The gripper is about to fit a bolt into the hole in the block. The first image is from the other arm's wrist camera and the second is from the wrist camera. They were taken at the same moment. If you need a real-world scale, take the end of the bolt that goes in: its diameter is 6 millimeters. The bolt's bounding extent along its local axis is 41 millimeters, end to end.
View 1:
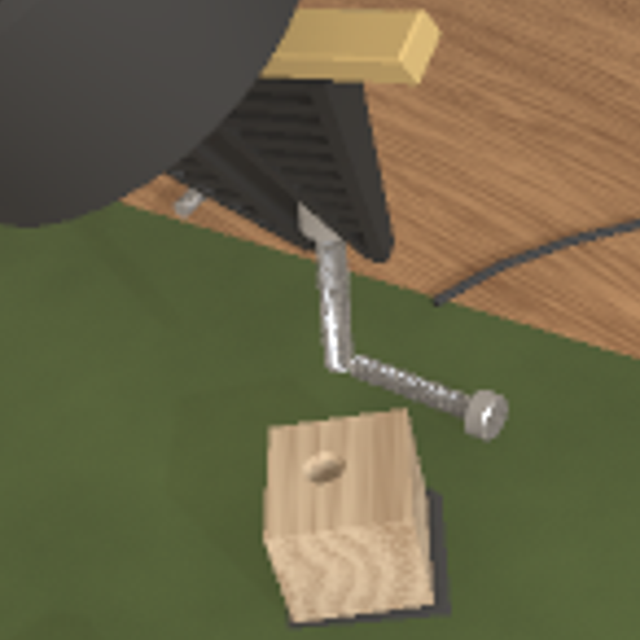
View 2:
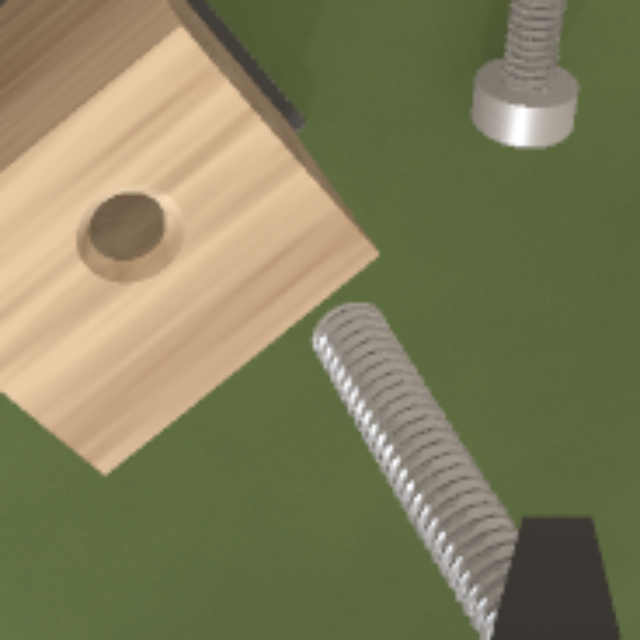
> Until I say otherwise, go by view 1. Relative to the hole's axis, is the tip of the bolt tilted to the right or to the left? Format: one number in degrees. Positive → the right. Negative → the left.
-7
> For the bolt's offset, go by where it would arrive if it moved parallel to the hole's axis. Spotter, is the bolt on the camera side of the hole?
No
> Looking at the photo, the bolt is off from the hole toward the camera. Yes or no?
No
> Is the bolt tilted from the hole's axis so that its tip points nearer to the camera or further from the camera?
further
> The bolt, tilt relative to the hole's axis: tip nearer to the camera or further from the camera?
further
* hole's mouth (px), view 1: (323, 467)
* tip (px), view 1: (339, 364)
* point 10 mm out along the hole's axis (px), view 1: (313, 432)
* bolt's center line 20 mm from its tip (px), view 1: (333, 288)
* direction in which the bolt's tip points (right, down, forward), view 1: [-0.06, 0.73, 0.68]
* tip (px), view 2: (346, 329)
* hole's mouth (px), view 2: (131, 235)
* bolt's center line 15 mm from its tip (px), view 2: (429, 469)
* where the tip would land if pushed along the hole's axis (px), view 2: (271, 208)
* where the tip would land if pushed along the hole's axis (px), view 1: (355, 429)
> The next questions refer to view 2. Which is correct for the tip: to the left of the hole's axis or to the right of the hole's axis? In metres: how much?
0.0117 m right
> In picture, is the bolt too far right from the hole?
Yes
